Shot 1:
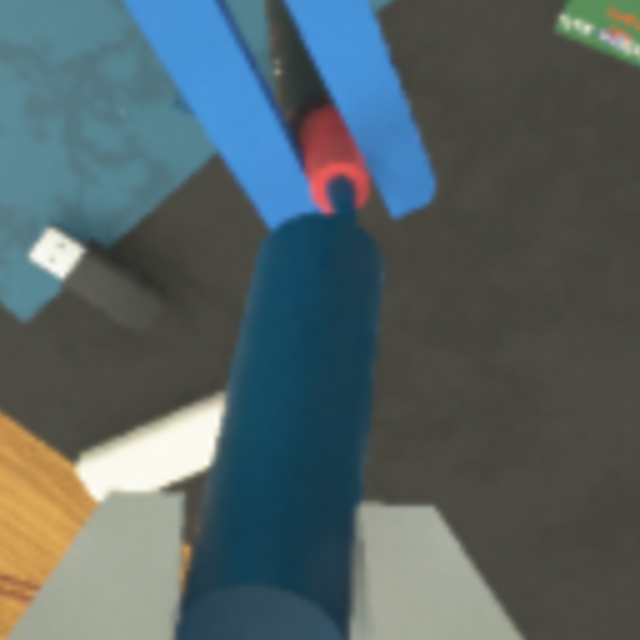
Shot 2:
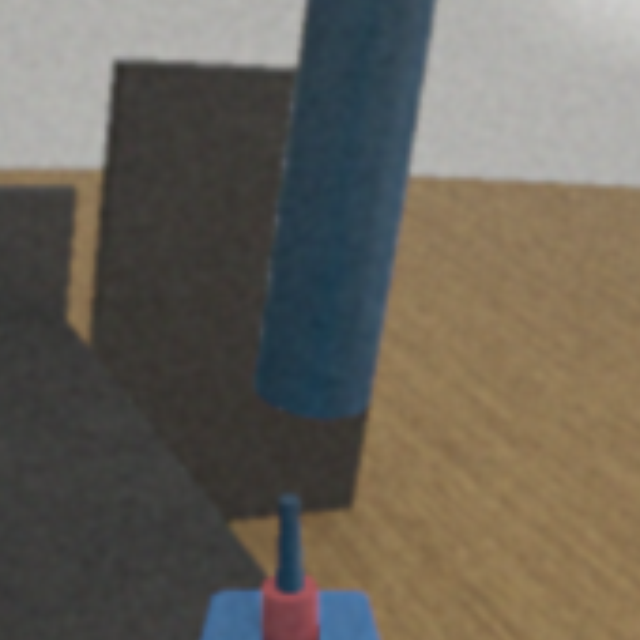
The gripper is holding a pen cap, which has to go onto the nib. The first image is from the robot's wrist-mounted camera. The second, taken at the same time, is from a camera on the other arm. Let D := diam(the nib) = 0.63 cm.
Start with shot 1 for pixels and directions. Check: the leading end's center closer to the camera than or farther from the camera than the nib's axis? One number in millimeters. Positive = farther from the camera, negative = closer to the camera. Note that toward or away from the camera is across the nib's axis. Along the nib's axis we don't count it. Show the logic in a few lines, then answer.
Shot 1: leading end at (320, 268), nib at (348, 229)
Shot 2: leading end at (312, 394), nib at (289, 499)
Let g be the gap along the axis, d the offset away from shot 1's camera, and s the offset to the right in shot 1
s ≈ -3.0 mm
In shot 1 it looks 2.9 mm out along the axis: 0.4 g + 0.92 d + 0.02 s = 2.9
In shot 2 it looks 9.8 mm out along the axis: 0.88 g + 0.45 d + 0.13 s = 9.8
Solving: g = 12.8 mm, d = -2.3 mm
Answer: -2.3
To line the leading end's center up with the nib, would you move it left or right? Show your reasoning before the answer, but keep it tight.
Leading end at (320, 268), nib at (348, 229)
Gap along the axis ≈ 12.7 mm
Pushed straight on, it lands at (312, 212)
Its miss has a component of 32.4 px left
Scale that way ≈ 10.73 px/mm
Offset = 32.4 / 10.73 = 3.0 mm
Answer: right
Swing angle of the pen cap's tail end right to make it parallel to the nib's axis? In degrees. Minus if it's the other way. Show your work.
Leading end at (320, 268)
50 mm back along its center line: (265, 608)
If it were straight, that would be at (369, 584)
The difference has a component of 106.7 px left
At about 15.51 px/mm, that's 106.7 / 15.51 = 6.9 mm
Its tail end leans asin(6.9 / 50) = 8° that way, so its leading end points right
Answer: +8
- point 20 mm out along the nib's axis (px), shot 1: (365, 322)
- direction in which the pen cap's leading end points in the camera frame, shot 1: [0.04, -0.42, 0.91]
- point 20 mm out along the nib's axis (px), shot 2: (287, 309)
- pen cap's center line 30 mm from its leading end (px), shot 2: (359, 78)
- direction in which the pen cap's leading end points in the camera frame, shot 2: [-0.13, 0.90, 0.42]
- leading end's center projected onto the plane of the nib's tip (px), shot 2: (312, 514)
